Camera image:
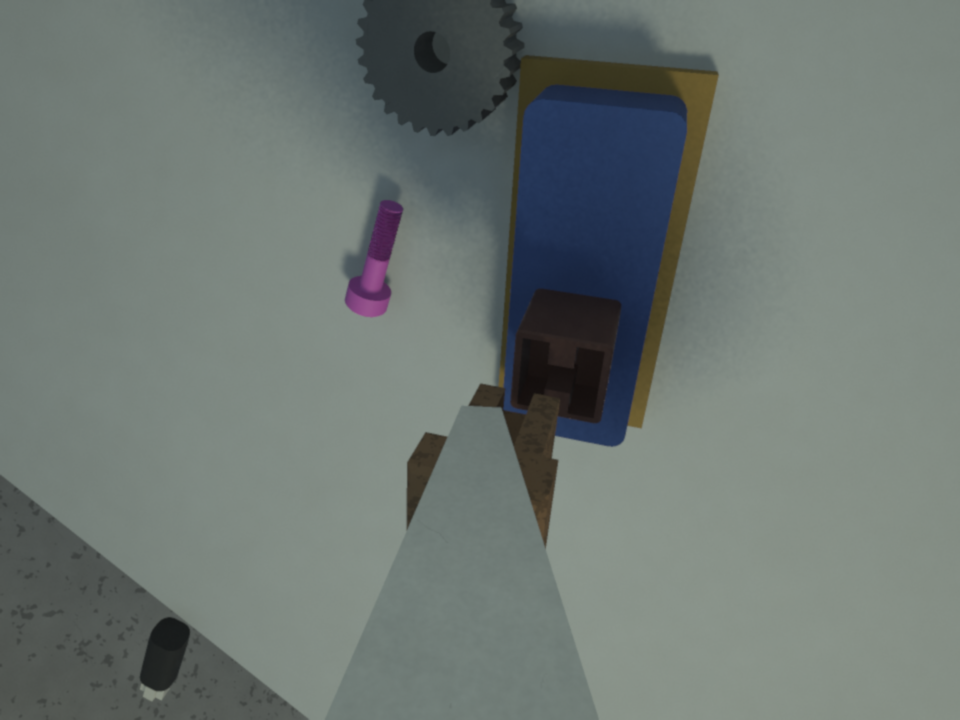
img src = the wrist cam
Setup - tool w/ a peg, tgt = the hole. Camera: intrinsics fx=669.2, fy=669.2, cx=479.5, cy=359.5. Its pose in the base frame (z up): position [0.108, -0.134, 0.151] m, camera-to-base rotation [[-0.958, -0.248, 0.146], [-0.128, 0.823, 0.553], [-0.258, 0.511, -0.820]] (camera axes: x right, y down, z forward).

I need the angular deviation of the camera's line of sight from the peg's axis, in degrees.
35°

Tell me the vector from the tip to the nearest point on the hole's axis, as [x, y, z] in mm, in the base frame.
[-5.7, -7.0, 0.0]

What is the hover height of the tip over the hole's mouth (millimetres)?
8.8 mm

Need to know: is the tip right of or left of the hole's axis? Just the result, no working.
left

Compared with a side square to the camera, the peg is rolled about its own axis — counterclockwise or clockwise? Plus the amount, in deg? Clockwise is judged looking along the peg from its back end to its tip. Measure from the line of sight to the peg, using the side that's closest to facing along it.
counterclockwise, 13°

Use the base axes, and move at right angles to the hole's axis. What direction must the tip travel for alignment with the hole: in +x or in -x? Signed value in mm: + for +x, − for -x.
-5.7

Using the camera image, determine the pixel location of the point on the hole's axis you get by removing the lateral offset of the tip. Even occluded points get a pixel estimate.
(551, 403)

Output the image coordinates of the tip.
(516, 424)

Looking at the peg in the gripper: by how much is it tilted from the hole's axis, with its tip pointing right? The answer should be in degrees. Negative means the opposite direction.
1

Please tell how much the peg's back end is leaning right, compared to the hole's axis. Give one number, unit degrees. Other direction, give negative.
-1

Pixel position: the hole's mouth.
(558, 379)

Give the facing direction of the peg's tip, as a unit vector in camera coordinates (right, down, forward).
[0.26, -0.45, 0.85]

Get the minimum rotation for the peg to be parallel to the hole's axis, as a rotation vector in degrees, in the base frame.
[-4, -1, 0]

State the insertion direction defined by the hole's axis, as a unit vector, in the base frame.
[0.00, 0.00, -1.00]

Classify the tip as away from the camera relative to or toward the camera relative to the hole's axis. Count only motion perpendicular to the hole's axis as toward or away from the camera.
away

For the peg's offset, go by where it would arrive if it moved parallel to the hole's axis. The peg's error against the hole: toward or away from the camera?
Away

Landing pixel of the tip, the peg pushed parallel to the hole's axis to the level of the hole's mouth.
(525, 399)
